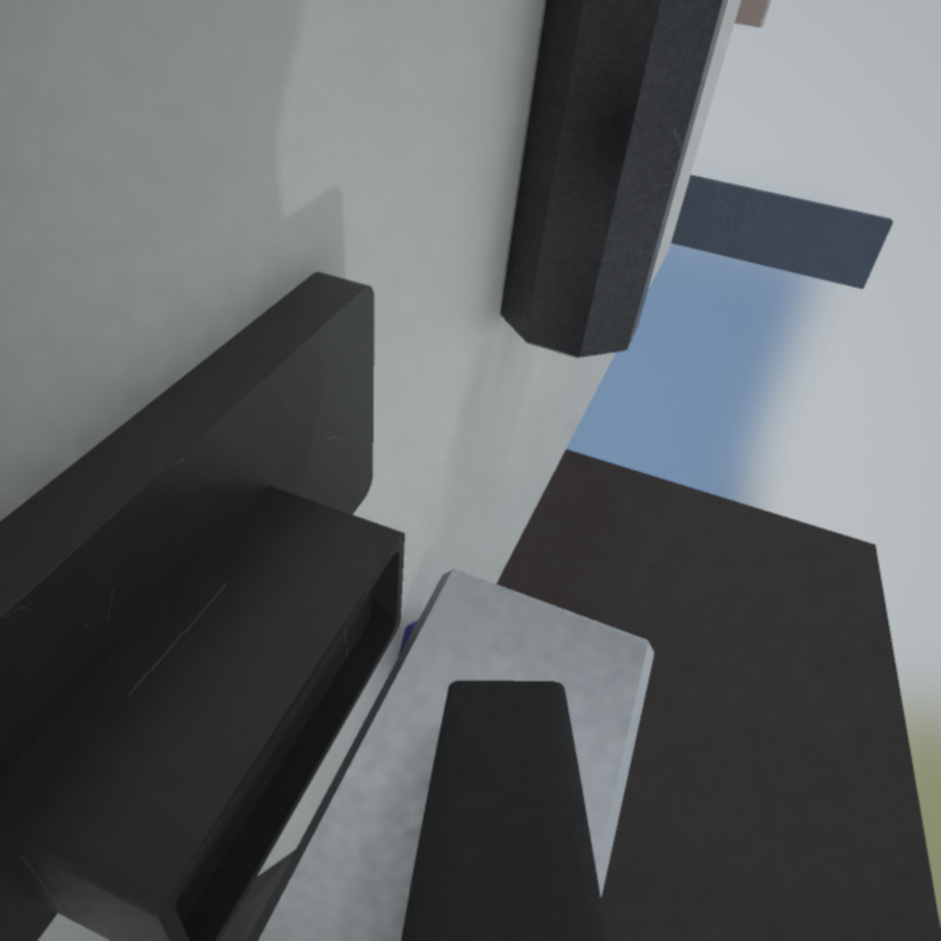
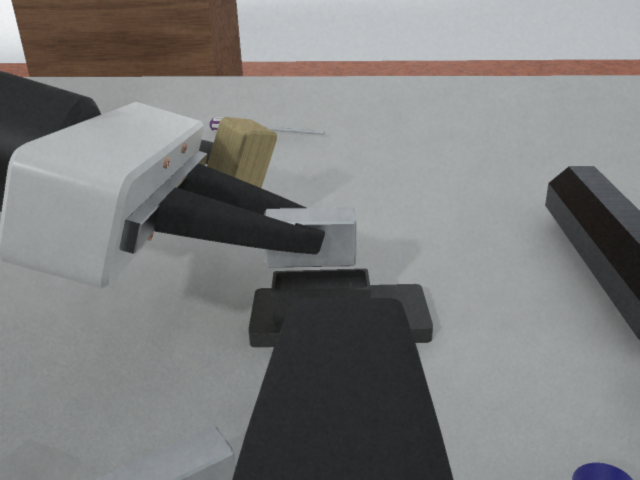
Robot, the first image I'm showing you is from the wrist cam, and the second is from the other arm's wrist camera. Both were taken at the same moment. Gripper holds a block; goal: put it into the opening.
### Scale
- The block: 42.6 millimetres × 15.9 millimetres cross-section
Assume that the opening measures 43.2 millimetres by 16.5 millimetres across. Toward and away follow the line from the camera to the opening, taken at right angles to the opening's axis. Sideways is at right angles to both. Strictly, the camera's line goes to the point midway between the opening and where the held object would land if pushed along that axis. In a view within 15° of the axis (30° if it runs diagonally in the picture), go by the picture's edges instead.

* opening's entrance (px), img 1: (312, 728)
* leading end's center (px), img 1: (359, 763)
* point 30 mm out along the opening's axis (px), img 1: (578, 840)
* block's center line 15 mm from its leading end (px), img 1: (505, 826)
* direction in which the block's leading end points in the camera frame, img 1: [-0.93, -0.32, 0.18]
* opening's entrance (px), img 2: (320, 279)
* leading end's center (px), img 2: (310, 259)
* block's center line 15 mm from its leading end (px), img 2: (310, 231)
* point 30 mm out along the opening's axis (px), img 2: (318, 222)
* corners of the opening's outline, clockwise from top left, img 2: (276, 272), (364, 269), (367, 287), (274, 290)
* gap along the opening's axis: 0.8 cm
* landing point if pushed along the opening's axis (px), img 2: (311, 273)
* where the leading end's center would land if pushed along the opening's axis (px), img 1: (287, 732)

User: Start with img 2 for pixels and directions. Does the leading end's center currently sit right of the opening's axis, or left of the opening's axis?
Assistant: left

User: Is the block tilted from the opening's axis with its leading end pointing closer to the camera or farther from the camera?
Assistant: farther

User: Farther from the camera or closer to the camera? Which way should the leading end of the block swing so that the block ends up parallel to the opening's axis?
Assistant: closer

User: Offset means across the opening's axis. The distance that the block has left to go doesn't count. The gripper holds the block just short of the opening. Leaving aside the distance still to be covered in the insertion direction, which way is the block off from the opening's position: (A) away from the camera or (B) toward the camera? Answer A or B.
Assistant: A

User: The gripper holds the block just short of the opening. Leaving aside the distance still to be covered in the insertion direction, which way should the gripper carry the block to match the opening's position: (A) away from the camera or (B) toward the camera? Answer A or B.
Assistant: B

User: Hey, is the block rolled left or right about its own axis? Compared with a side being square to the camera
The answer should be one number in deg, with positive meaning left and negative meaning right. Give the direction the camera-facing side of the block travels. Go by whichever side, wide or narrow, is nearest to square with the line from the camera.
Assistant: +1

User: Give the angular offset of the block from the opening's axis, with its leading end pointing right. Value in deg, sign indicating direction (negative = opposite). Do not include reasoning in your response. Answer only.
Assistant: -1

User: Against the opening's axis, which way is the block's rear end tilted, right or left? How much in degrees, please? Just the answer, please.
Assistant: 1 degree right

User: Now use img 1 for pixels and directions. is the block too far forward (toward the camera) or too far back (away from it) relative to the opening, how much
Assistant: too far forward, 8 mm

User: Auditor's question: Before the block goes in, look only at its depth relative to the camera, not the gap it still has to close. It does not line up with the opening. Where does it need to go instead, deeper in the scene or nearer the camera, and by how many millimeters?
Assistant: Deeper in the scene, 8 mm
